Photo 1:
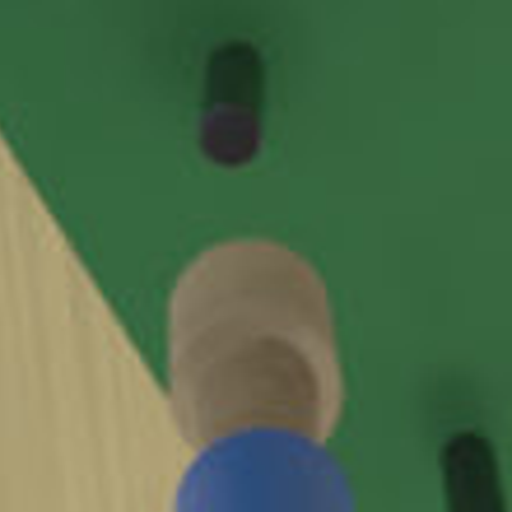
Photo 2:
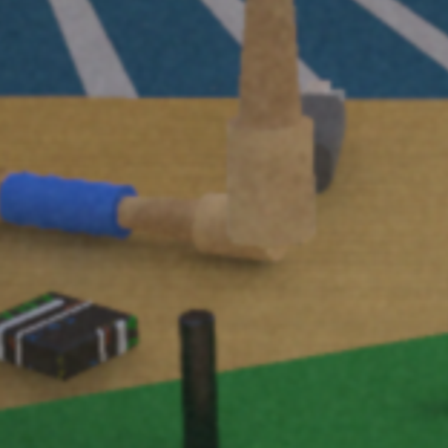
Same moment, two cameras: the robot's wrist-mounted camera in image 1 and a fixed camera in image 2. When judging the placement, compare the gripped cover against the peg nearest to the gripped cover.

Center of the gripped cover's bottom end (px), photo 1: (249, 312)
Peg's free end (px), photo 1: (229, 137)
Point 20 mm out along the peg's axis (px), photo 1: (223, 217)
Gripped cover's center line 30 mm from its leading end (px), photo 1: (262, 484)
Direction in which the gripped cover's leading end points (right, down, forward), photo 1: [-0.04, -0.30, 0.95]
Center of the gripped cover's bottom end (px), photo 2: (270, 235)
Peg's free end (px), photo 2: (196, 315)
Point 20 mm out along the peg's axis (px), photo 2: (191, 173)
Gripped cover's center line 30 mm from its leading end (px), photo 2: (269, 15)
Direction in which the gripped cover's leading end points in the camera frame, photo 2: [-0.01, 0.98, 0.19]
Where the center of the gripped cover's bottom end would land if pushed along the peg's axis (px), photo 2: (272, 313)
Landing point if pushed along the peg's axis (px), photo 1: (251, 263)
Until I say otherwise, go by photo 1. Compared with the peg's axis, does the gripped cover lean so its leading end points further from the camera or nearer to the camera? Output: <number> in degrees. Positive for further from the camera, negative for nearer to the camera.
0
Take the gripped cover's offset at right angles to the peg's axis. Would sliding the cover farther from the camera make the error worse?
Yes
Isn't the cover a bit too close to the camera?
No
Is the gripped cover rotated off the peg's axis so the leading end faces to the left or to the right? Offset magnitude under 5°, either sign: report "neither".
neither
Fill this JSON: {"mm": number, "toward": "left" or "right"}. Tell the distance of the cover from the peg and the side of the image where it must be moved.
{"mm": 2.3, "toward": "left"}
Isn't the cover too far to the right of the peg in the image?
Yes
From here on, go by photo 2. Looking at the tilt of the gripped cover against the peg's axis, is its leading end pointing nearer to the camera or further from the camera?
Nearer
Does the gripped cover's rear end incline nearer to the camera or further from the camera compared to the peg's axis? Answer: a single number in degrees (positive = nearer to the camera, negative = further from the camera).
-2
